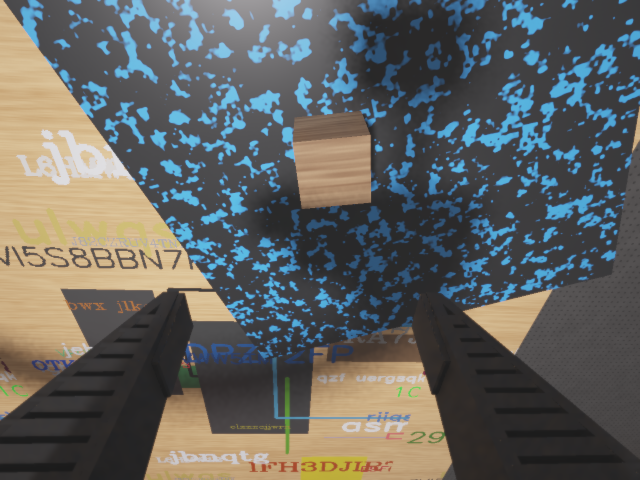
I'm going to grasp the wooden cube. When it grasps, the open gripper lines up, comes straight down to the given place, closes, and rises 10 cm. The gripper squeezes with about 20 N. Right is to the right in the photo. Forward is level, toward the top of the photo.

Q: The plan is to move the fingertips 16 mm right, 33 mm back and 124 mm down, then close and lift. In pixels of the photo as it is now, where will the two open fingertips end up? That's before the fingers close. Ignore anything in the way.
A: [277, 197] and [384, 198]

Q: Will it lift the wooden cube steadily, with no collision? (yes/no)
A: no

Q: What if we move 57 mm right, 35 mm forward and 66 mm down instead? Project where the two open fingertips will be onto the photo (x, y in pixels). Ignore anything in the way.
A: [364, 117] and [534, 121]

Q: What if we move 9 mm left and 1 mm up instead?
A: [159, 312] and [387, 312]

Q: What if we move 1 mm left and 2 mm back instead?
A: [187, 314] and [410, 314]
